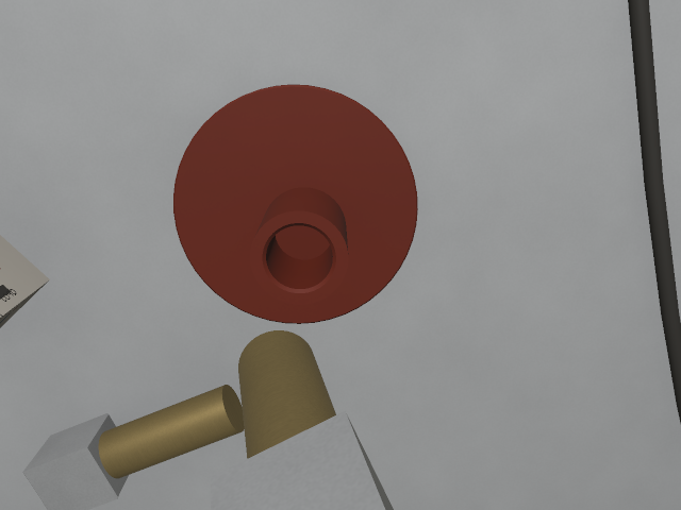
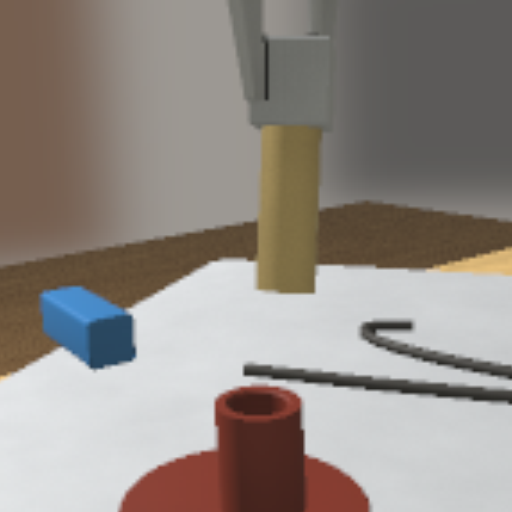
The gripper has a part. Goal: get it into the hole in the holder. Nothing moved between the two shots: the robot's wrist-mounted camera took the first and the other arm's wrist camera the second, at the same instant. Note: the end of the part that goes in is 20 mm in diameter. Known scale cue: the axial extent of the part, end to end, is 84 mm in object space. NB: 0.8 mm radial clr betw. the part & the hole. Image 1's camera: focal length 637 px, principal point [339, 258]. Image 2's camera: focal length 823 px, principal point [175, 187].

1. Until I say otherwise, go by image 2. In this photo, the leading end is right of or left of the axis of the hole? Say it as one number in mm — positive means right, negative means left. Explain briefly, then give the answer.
Leading end at [285, 290], hole at [258, 402]
Gap along the axis ≈ 44.4 mm
Pushed straight in, it lands at [290, 415]
Its miss has a component of 31.6 px right
Scale that way ≈ 2.85 px/mm
Offset = 31.6 / 2.85 = 11.1 mm
Final answer: 11.1
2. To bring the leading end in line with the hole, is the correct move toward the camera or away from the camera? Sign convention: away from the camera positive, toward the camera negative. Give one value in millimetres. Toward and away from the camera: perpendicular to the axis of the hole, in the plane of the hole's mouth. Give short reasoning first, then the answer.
Image 2: leading end at [285, 290], hole at [258, 402]
Image 1: leading end at [276, 365], hole at [299, 258]
Let g be the gap along the axis, d the offset away from image 2's camera, and s the offset to the right in image 2
s ≈ 11.1 mm
In image 2 it looks 36.3 mm out along the axis: 0.92 g + 0.39 d - 0.01 s = 36.3
In image 1 it looks 28.6 mm out along the axis: 0.3 g - 0.65 d + 0.7 s = 28.6
Solving: g = 44.5 mm, d = -11.5 mm
Final answer: 11.5
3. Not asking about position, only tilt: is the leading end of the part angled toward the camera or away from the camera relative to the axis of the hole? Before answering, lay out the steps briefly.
If it were straight, the part would be seen about 75° from end-on
It's seen about 84° from end-on
Its back end leans 84 - 75 = 9° away from the camera, so its leading end points toward the camera
Final answer: toward
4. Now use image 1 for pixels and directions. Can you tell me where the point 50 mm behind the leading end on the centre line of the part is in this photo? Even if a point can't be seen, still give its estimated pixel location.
[304, 480]
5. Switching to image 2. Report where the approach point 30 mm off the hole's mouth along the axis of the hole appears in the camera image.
[254, 321]
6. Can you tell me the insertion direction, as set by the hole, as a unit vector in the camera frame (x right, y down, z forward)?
[0.06, 0.99, 0.14]
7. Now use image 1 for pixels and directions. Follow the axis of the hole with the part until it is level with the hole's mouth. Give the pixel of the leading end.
[288, 304]
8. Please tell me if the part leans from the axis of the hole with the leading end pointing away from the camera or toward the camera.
away
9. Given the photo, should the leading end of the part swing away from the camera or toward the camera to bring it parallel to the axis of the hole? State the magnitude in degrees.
toward, 3°
